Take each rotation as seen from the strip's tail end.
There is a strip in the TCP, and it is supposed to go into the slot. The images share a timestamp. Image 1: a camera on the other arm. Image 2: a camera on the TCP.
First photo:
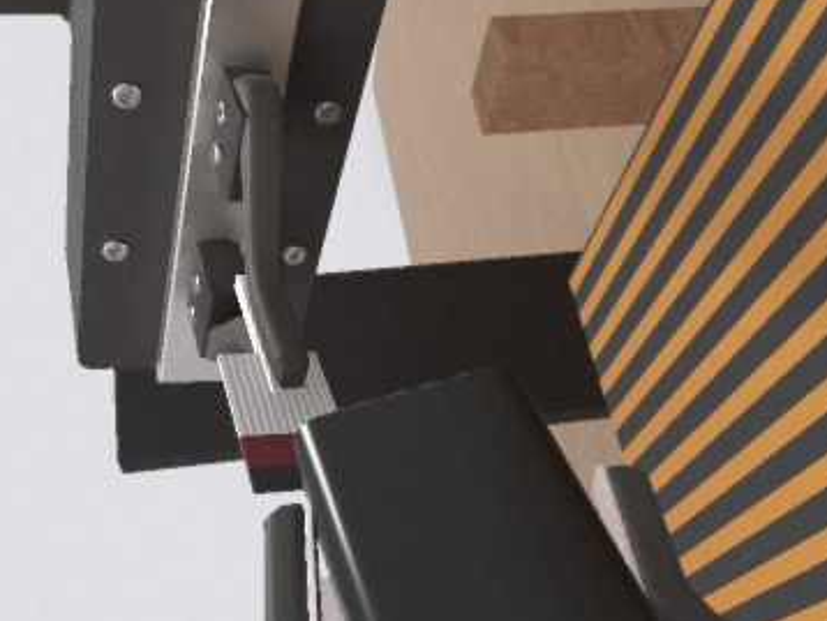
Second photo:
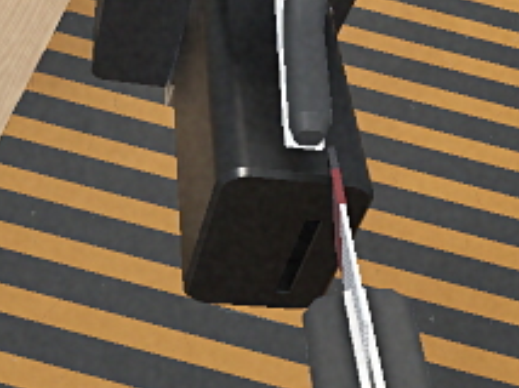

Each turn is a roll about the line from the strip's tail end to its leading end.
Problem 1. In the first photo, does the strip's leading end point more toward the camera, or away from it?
Toward
